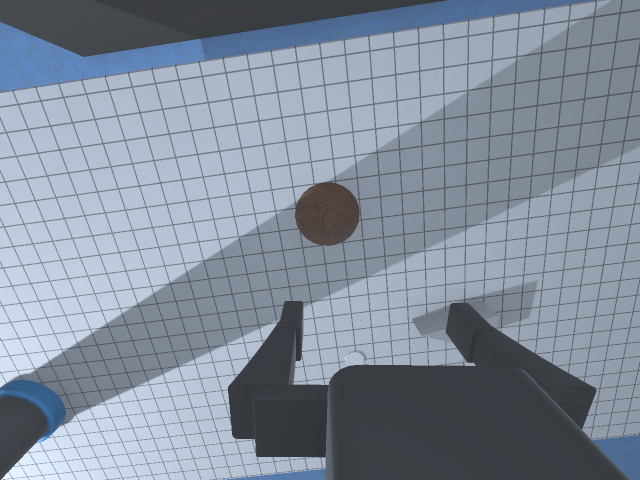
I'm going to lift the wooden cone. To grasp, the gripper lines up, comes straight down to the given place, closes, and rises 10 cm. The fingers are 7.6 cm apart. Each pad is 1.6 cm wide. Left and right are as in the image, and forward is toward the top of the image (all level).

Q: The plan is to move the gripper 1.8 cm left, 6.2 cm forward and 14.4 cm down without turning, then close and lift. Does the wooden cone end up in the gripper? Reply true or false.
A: false

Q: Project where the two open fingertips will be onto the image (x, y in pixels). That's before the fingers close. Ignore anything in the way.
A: [290, 175] and [370, 177]

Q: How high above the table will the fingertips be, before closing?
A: 3.1 cm

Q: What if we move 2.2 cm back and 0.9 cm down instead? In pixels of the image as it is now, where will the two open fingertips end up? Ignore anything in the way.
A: [305, 340] and [435, 342]

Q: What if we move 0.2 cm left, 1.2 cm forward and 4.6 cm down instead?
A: [303, 263] and [416, 264]

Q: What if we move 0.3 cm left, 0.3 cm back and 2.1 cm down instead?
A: [300, 302] and [426, 304]
